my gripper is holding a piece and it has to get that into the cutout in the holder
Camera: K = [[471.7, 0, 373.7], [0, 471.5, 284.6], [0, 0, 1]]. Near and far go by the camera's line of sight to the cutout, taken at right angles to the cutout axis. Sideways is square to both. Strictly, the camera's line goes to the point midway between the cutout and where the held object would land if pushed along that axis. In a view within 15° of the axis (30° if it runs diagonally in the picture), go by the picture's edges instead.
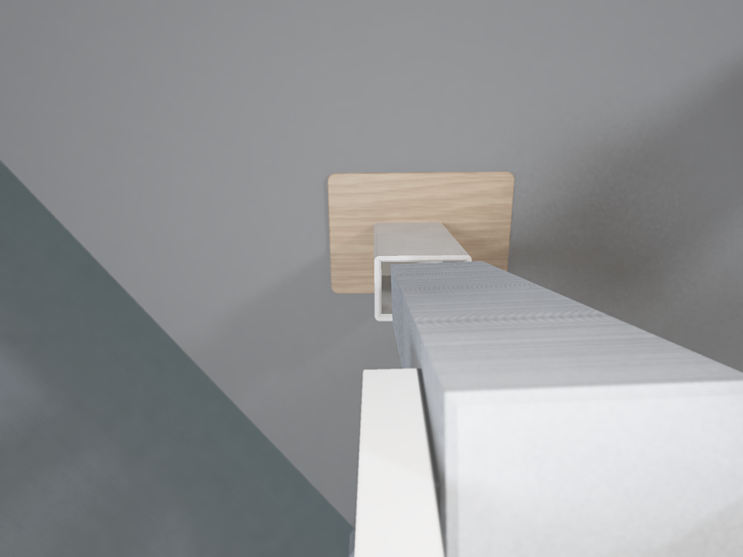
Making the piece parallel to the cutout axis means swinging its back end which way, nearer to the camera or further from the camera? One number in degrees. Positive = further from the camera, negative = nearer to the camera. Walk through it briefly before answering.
Leading end at (436, 291)
50 mm back along its center line: (460, 319)
If it were straight, that would be at (457, 341)
The difference has a component of 18.9 px nearer to the camera
At about 3.04 px/mm, that's 18.9 / 3.04 = 6.2 mm
Its back end leans asin(6.2 / 50) = 7° that way, so its leading end points further from the camera
Final answer: 7
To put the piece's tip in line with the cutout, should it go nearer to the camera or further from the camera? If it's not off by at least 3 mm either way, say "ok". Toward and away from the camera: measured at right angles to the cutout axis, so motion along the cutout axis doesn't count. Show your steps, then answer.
Leading end at (436, 291), cutout at (422, 288)
Gap along the axis ≈ 23.2 mm
Pushed straight in, it lands at (429, 276)
Its miss has a component of 8.8 px nearer to the camera
Scale that way ≈ 2.1 px/mm
Offset = 8.8 / 2.1 = 4.2 mm
Final answer: further
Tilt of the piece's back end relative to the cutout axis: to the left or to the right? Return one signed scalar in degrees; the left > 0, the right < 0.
-3
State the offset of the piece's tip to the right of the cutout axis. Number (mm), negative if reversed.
5.2
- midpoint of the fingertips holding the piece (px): (528, 402)
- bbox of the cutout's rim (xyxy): [381, 261, 464, 314]
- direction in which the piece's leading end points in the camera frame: [-0.01, -0.15, 0.99]
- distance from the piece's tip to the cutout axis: 6.7 mm
